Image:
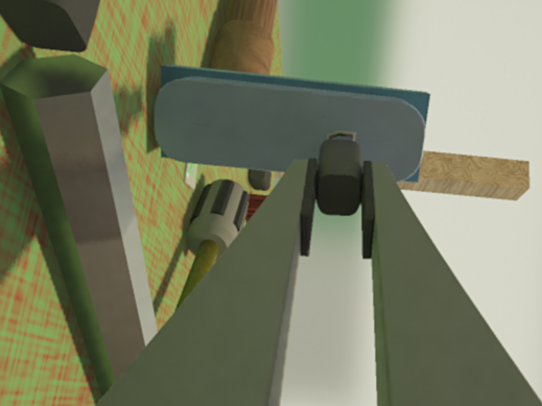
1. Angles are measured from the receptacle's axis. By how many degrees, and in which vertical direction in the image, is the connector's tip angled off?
5.5° up
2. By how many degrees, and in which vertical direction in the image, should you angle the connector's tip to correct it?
5.5° down
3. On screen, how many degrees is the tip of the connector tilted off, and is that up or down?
5.5°, up
